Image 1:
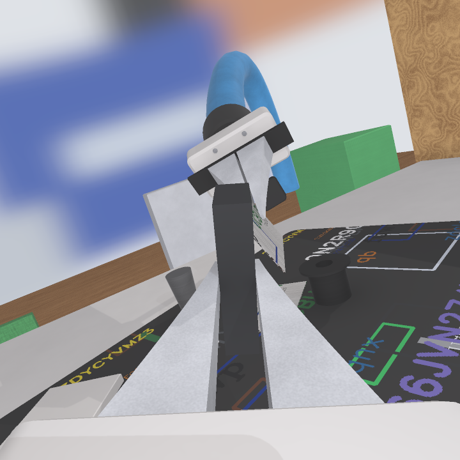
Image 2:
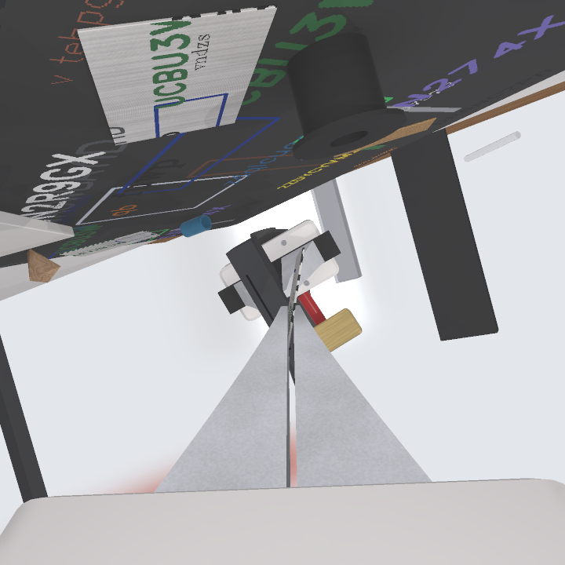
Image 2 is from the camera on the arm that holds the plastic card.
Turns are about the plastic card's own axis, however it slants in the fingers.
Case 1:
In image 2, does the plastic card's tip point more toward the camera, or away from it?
away
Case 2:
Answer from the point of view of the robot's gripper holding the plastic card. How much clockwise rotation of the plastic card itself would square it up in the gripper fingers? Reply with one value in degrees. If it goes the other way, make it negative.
-12
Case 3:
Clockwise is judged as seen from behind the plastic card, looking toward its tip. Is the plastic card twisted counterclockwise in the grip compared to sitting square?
no
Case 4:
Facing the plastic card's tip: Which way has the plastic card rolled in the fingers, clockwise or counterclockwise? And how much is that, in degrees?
counterclockwise, 12 deg
